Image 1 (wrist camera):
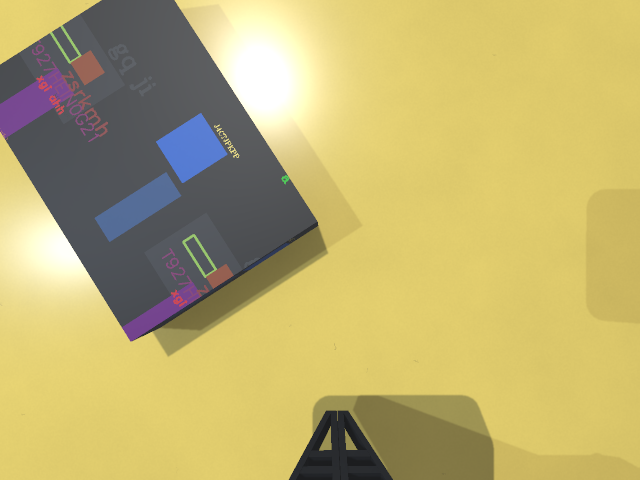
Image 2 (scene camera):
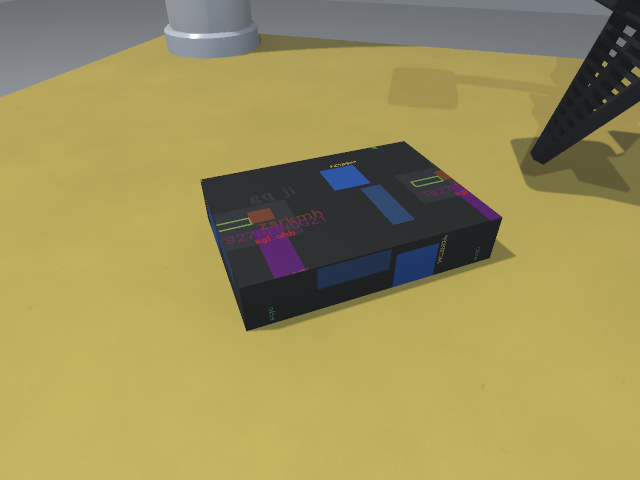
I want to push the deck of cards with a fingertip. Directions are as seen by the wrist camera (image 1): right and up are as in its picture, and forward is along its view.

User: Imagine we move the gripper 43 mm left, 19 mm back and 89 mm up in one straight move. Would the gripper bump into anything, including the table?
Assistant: No.

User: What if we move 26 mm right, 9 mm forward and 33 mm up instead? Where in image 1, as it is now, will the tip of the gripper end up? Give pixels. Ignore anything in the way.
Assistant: (407, 311)

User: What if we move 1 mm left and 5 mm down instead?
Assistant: (333, 431)

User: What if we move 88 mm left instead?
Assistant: (70, 417)
